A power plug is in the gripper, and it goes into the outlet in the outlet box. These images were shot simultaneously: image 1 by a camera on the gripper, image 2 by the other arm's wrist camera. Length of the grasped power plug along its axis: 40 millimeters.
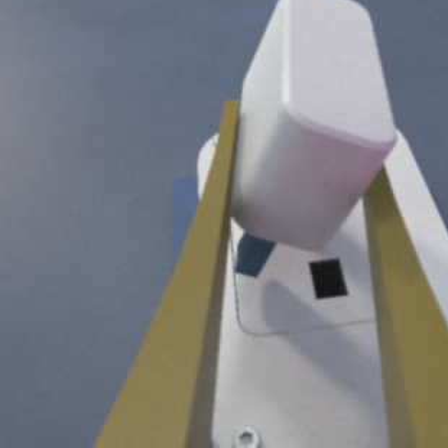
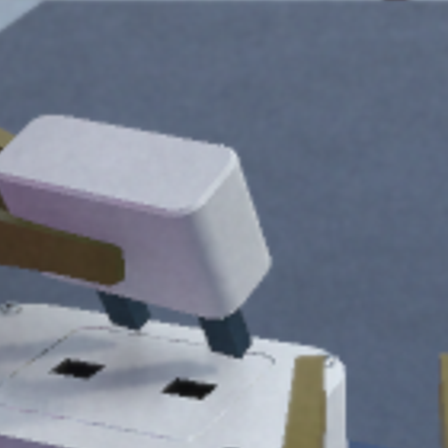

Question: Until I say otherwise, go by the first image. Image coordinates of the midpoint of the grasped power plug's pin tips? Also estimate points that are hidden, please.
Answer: (249, 216)
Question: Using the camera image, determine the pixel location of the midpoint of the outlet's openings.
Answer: (316, 230)
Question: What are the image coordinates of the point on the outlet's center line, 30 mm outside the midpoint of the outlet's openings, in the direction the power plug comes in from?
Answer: (319, 107)
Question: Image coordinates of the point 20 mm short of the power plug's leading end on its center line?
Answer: (288, 141)
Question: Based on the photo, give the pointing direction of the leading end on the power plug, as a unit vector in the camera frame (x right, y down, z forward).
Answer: [-0.37, 0.75, 0.55]
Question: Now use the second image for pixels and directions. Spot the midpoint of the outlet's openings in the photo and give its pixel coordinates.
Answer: (132, 378)
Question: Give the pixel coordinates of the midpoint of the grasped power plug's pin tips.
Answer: (181, 335)
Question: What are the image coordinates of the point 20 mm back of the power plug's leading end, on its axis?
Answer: (147, 252)
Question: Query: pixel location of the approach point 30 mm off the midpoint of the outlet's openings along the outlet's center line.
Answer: (115, 212)
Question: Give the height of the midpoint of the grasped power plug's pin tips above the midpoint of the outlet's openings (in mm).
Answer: 3.1
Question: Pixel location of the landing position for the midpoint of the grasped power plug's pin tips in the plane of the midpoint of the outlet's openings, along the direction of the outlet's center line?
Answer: (182, 351)
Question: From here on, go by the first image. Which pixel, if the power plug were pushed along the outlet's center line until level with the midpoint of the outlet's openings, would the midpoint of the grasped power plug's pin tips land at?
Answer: (250, 227)
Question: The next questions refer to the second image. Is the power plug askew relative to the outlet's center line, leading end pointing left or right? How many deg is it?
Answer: 13.4 deg right
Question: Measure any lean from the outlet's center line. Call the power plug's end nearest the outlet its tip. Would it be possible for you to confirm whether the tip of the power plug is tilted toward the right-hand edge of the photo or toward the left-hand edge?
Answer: It is tilted toward the right-hand edge.
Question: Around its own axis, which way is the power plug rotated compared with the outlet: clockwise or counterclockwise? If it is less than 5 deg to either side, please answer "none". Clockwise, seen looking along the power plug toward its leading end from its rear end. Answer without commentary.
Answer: clockwise
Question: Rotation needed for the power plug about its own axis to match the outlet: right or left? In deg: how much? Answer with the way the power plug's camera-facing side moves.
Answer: 8.4 deg right
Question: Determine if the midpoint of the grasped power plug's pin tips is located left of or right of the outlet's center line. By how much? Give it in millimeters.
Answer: 9.0 mm right
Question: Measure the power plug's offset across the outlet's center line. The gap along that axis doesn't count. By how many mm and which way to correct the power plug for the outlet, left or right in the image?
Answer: 9.0 mm left
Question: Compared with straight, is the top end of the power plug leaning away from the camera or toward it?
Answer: Toward
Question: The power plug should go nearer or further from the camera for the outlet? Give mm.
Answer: Nearer, 9.2 mm.
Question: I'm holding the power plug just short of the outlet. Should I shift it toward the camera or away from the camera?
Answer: I should shift it toward the camera.
